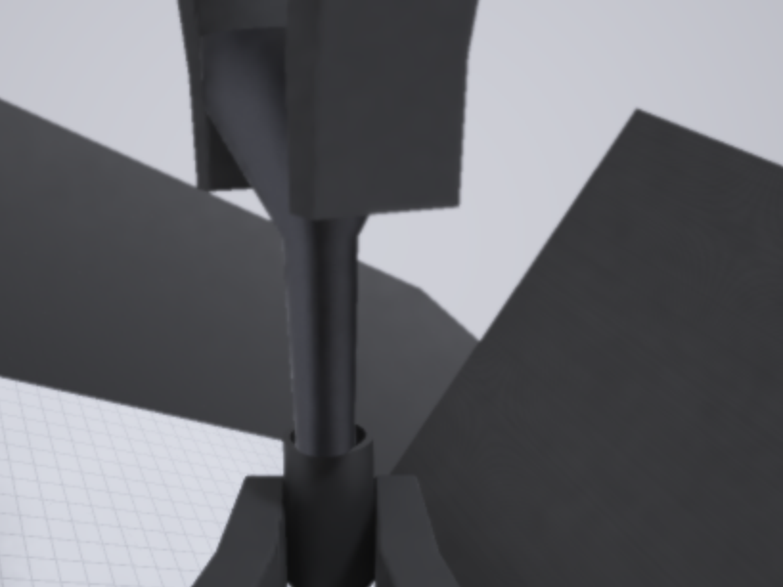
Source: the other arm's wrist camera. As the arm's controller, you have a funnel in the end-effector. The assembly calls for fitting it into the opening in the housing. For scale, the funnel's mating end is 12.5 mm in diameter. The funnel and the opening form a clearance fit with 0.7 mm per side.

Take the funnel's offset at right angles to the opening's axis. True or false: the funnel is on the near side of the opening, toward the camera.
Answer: True
